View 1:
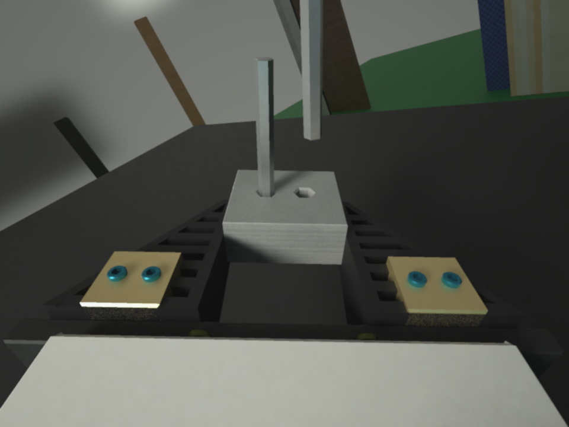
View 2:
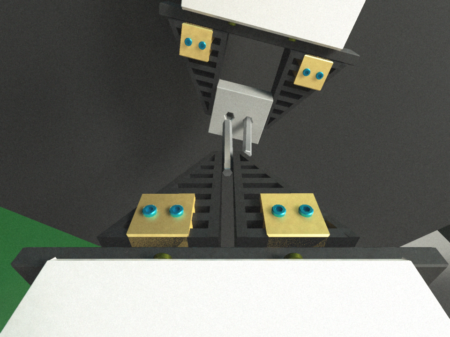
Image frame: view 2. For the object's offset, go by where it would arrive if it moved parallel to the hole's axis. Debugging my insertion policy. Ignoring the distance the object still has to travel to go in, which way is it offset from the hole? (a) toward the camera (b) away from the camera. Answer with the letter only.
a
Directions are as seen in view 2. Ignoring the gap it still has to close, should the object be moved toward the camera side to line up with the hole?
No
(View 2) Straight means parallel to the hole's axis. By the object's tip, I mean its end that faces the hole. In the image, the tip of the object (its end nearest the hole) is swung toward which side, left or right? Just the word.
left
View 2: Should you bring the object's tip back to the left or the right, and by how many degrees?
The right, 5°
